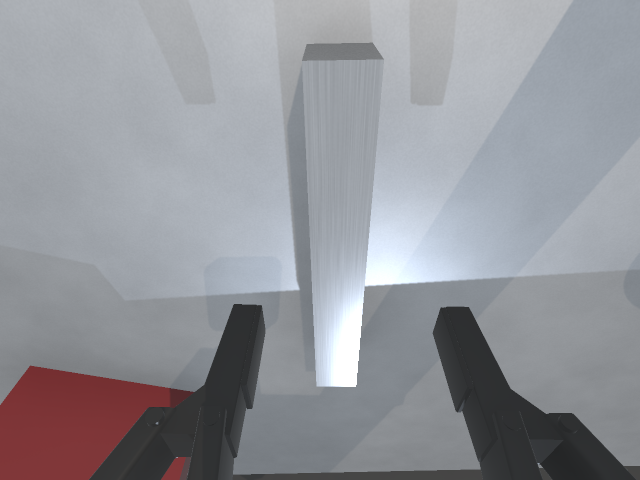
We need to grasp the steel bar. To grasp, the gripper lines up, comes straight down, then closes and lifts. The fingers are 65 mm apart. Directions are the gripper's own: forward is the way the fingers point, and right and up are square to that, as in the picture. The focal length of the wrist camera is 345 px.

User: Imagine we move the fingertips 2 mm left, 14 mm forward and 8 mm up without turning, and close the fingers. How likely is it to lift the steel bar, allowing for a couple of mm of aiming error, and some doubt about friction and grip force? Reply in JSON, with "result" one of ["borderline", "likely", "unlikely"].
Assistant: {"result": "borderline"}

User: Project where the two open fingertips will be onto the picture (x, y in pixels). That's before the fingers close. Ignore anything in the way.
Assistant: [262, 278] and [426, 280]

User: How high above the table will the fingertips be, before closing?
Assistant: 25 mm
